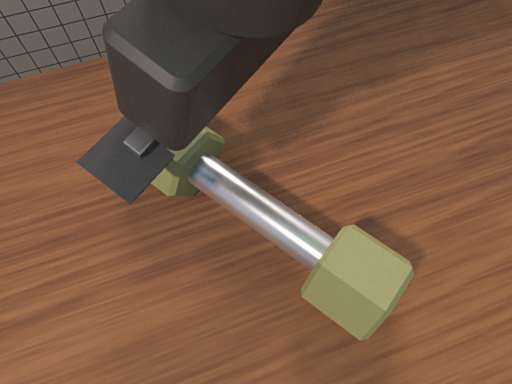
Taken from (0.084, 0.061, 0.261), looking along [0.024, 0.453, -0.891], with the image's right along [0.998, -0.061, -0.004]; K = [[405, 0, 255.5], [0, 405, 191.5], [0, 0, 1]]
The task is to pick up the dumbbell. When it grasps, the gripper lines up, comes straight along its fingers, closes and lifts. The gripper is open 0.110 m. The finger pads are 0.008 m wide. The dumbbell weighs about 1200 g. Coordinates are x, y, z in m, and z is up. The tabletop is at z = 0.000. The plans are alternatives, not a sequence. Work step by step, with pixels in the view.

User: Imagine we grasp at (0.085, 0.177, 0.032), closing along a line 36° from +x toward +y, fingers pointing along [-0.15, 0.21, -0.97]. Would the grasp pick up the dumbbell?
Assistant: Open fingertips: (175, 244) and (311, 146)
Their height above the table: 0.032 m
Way in: clear.
The fingers overlap it by 0.006 m from their tips.
They meet a corner or a slope.
That's too steep for friction to hold.
Answer: No.

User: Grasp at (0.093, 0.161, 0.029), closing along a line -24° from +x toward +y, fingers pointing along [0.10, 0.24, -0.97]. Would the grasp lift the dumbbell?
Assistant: Open fingertips: (181, 190) and (348, 246)
Their height above the table: 0.029 m
Way in: a finger hits the dumbbell at (355, 251).
Answer: No
